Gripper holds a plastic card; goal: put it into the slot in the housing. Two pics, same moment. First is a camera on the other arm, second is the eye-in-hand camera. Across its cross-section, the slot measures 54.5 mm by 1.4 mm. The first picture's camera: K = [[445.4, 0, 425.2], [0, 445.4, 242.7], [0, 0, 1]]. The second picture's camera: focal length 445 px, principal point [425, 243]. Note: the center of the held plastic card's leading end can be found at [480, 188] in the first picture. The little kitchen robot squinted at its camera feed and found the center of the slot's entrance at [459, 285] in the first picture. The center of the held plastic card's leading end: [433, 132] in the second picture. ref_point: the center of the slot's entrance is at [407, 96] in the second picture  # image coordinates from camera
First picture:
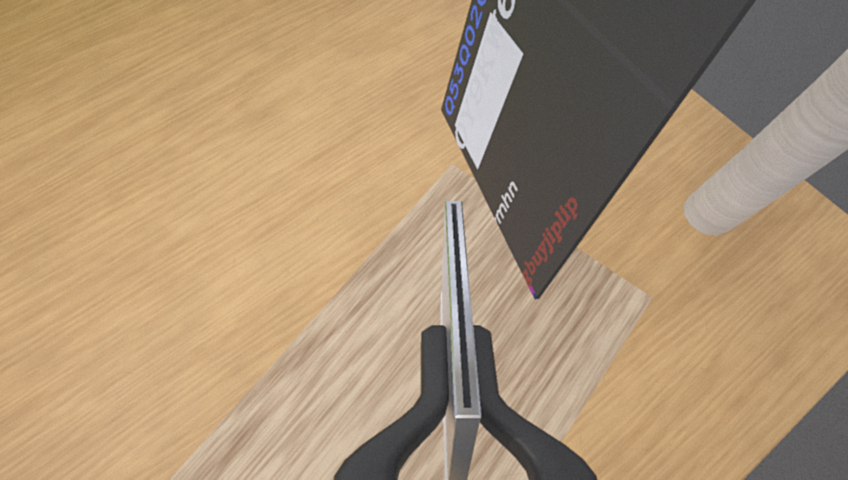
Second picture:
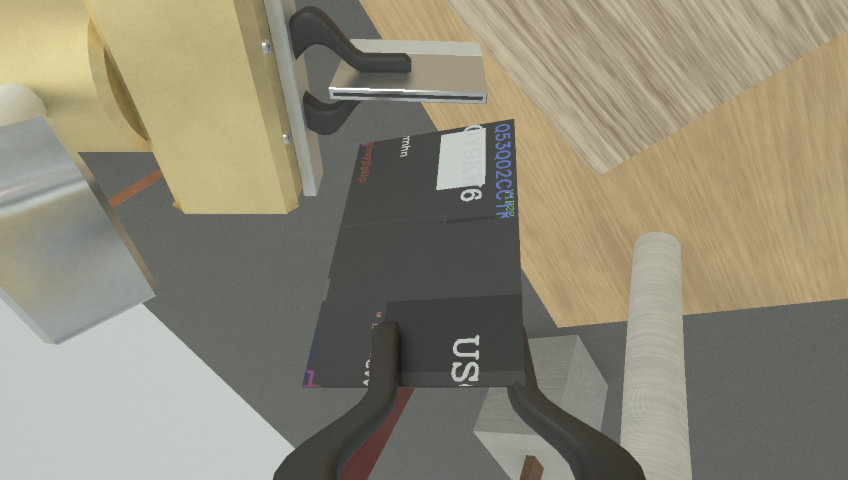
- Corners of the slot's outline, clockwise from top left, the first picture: [451, 206], [456, 206], [471, 403], [463, 403]
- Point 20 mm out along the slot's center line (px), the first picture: [465, 217]
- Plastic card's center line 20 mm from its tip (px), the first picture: [517, 101]
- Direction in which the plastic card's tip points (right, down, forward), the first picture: [-0.22, 0.65, 0.73]
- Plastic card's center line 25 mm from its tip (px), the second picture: [427, 188]
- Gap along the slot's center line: 18.9 mm
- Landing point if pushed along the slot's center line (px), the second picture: [434, 107]
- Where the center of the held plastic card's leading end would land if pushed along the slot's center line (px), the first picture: [473, 252]
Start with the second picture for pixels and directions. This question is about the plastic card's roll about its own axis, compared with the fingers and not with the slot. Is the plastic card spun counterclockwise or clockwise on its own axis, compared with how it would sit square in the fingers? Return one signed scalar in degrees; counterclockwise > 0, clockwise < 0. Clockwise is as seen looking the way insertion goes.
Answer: +16.7
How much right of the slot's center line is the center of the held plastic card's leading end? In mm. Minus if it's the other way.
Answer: +10.2
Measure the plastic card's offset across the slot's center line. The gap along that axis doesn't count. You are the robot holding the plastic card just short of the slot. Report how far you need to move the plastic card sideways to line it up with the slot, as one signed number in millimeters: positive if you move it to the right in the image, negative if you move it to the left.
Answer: -10.2 mm
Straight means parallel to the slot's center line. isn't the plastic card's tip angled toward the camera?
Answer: yes
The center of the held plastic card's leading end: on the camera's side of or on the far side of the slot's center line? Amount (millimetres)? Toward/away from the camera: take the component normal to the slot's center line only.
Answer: 3.1 mm to the far side
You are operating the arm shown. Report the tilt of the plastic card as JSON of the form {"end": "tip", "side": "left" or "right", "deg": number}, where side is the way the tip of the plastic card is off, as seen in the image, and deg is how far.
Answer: {"end": "tip", "side": "right", "deg": 1.7}
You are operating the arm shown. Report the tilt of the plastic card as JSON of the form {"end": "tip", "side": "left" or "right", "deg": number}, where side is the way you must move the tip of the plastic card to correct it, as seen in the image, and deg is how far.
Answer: {"end": "tip", "side": "left", "deg": 1.7}
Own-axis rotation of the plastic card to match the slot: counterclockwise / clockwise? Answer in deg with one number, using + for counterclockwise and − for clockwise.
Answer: -16.2
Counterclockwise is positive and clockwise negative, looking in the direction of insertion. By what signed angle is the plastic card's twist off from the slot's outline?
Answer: +16.2°
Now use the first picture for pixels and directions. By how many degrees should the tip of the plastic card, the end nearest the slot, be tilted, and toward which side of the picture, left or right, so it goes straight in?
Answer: 12.8° to the right
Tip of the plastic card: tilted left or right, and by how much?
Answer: Left by 12.8°
